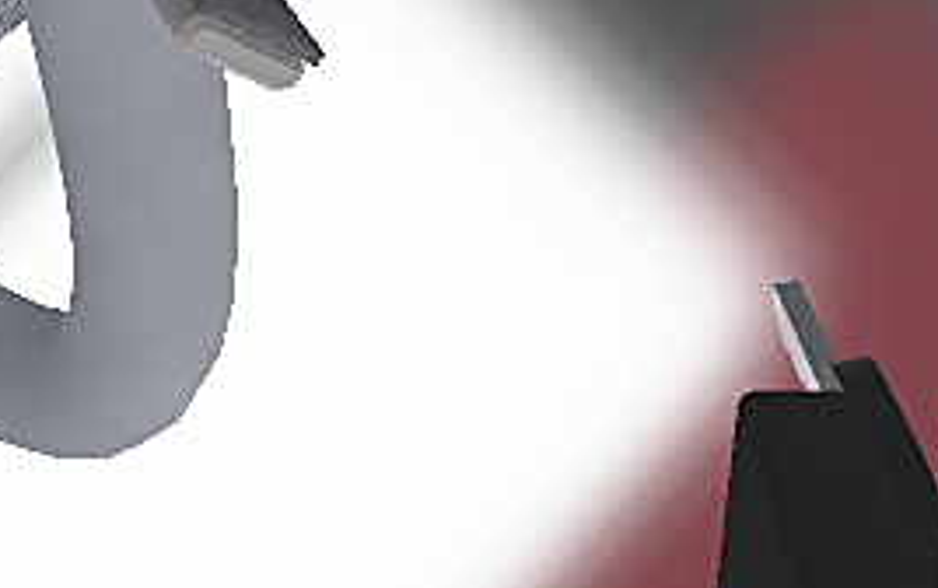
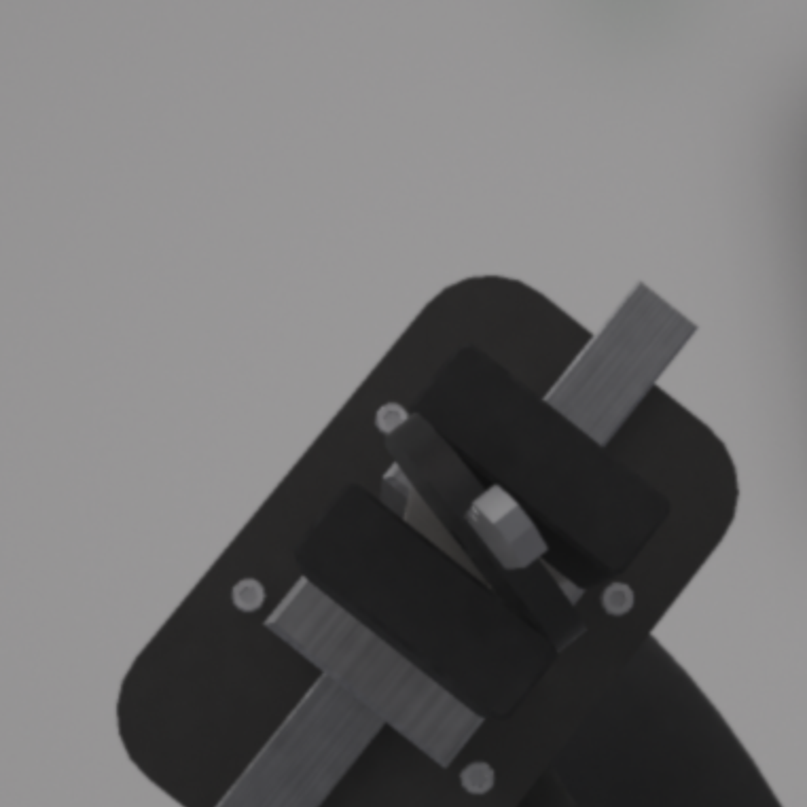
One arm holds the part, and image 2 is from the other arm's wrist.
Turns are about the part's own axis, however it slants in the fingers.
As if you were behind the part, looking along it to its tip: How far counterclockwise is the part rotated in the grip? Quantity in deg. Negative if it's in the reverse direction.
+13
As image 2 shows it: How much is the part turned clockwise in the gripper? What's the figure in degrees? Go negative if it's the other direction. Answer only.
+13
